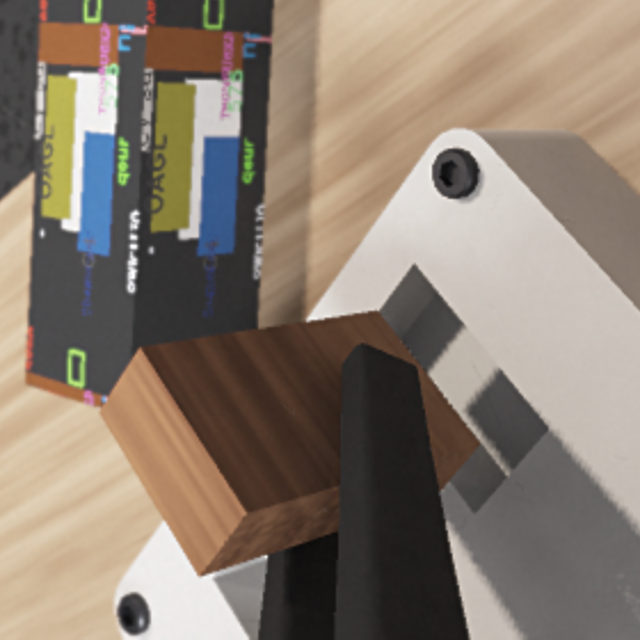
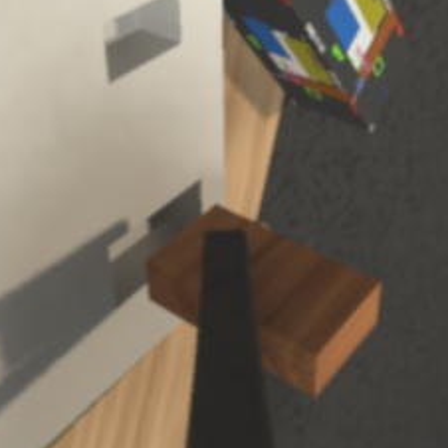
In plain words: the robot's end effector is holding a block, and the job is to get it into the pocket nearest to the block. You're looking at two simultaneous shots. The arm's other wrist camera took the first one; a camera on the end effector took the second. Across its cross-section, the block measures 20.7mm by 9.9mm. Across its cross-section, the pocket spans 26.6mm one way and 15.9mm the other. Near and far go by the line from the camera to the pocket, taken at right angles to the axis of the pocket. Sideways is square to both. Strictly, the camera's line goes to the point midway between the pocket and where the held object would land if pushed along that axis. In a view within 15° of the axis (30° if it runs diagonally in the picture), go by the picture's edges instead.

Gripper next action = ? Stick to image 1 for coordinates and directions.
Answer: It's lined up and straight, so guide it straight in.
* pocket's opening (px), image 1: (443, 386)
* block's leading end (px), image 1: (405, 402)
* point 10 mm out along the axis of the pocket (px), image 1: (391, 398)
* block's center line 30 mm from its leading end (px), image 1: (220, 447)
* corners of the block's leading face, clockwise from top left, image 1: (377, 309), (481, 443), (435, 498), (336, 364)
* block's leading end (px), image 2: (183, 250)
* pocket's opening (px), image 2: (159, 241)
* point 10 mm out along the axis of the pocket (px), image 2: (198, 262)
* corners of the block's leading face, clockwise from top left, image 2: (145, 259), (215, 203), (216, 241), (148, 299)
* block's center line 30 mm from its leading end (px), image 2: (313, 320)
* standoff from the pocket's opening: 6.4 mm
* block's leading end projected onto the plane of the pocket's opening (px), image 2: (158, 236)
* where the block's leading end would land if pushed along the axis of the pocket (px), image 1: (438, 394)
